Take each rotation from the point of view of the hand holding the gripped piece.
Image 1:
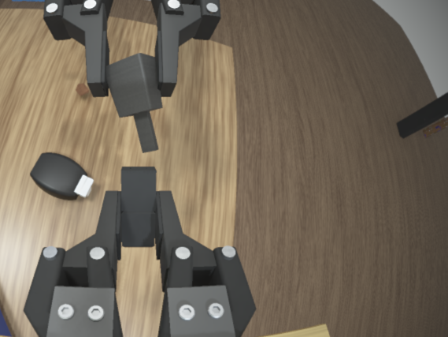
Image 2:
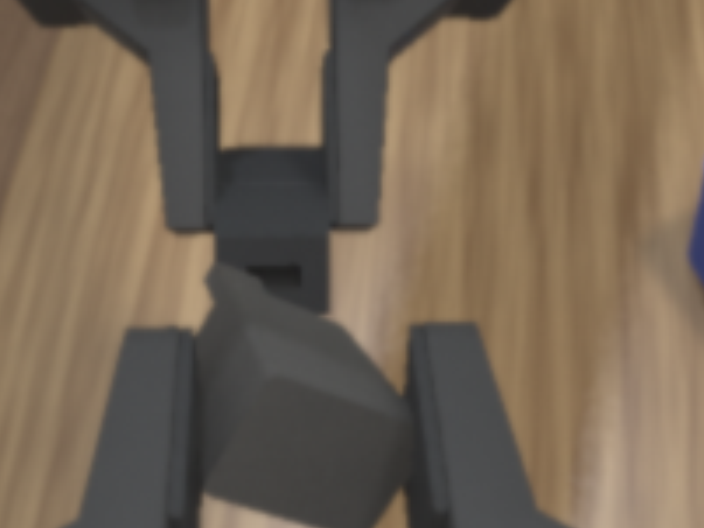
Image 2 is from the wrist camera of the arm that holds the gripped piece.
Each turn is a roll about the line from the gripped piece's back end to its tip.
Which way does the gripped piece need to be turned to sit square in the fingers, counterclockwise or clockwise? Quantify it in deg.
31° counterclockwise
